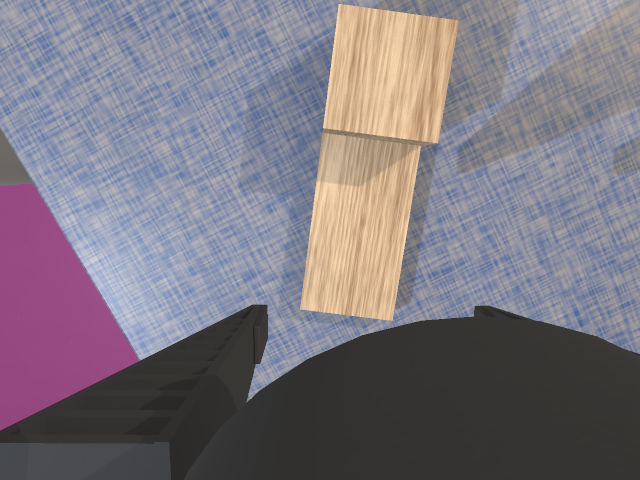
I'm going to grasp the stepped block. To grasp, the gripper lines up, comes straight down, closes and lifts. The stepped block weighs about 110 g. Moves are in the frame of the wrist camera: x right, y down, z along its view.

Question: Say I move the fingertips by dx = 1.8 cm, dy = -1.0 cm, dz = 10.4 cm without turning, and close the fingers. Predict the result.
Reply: A finger hits the stepped block on the way in.

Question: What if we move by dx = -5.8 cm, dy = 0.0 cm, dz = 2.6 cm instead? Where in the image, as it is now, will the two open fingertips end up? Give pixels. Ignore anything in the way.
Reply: (121, 308) and (295, 309)

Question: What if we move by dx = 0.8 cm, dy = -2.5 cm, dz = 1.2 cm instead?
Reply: (294, 242) and (484, 243)

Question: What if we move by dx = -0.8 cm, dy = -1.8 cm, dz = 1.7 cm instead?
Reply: (250, 262) and (435, 263)
